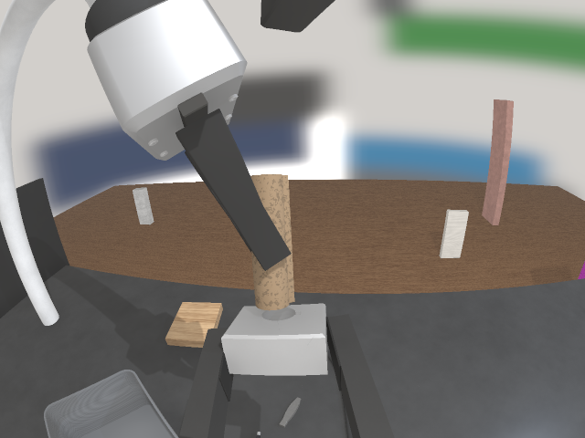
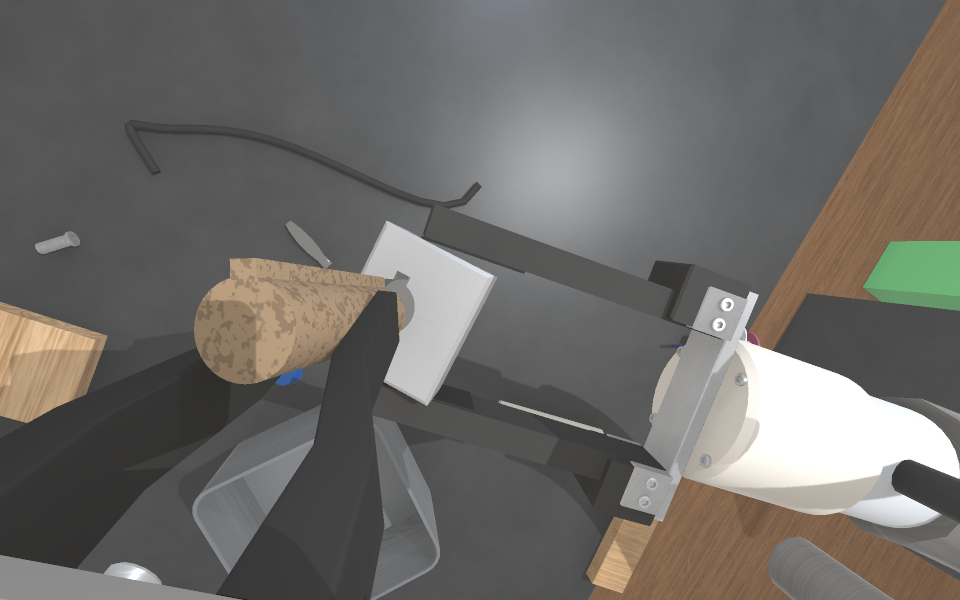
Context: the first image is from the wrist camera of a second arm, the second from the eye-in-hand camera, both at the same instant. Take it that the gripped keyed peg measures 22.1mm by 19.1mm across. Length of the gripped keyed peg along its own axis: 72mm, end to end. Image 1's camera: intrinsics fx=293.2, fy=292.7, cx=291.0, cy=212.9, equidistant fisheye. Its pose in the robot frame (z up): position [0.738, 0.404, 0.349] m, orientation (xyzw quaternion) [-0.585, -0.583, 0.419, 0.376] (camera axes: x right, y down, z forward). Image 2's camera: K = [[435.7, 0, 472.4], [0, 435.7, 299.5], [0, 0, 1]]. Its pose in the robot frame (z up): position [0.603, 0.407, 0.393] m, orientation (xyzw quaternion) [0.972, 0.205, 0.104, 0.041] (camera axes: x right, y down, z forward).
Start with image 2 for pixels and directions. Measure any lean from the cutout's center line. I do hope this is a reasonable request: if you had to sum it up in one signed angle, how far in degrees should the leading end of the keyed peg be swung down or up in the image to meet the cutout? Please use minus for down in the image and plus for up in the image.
+2°
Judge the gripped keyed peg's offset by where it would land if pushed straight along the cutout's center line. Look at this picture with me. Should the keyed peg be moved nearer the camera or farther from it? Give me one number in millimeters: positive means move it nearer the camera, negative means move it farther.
+2.0 mm
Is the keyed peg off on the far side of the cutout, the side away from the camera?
Yes
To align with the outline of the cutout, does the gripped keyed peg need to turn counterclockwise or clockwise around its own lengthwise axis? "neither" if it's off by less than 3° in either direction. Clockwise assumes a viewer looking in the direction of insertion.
clockwise
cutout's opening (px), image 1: (278,313)
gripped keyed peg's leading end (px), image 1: (272,304)
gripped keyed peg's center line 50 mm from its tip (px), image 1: (266,216)
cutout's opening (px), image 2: (387,306)
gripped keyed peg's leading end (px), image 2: (378,314)
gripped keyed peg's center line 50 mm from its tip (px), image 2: (305,323)
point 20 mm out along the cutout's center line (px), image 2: (367,309)
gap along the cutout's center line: 5.9 mm
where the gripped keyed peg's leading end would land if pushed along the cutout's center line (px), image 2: (383,313)
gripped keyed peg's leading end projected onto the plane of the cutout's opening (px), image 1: (273,313)
